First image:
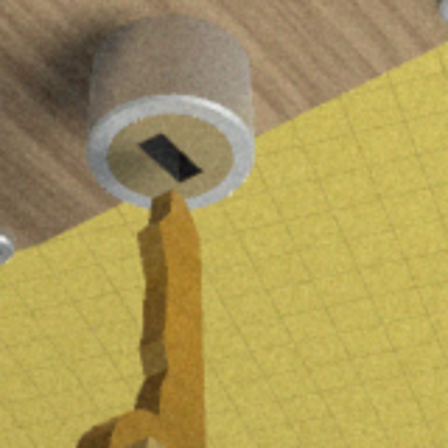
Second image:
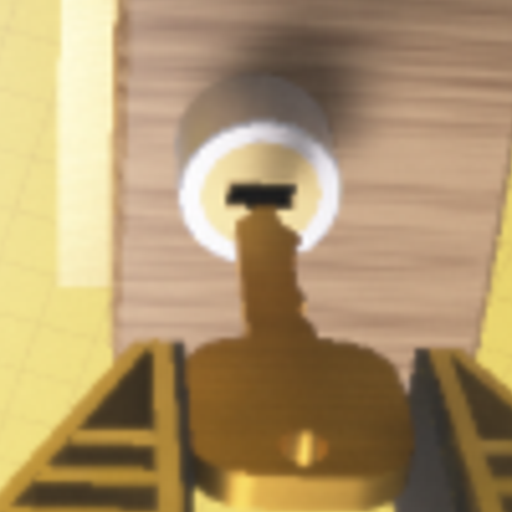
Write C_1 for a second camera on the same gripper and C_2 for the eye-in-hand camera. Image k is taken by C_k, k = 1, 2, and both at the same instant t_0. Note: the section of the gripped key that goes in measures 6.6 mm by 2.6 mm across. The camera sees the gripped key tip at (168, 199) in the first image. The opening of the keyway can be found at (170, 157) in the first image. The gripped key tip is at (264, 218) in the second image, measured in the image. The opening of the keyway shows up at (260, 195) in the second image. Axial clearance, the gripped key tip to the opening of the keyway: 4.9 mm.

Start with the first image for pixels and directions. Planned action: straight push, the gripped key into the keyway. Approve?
Yes. It's lined up and straight, so slide it straight in.
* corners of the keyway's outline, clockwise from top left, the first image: (136, 144), (161, 131), (204, 171), (179, 183)
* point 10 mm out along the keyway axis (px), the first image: (169, 245)
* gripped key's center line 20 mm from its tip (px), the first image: (168, 403)
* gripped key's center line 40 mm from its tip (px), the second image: (301, 474)
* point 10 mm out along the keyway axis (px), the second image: (268, 246)
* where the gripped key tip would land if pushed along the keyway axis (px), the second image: (261, 194)
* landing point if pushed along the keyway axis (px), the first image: (168, 158)
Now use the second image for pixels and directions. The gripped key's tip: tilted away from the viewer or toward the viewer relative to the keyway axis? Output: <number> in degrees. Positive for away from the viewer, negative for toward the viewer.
-1
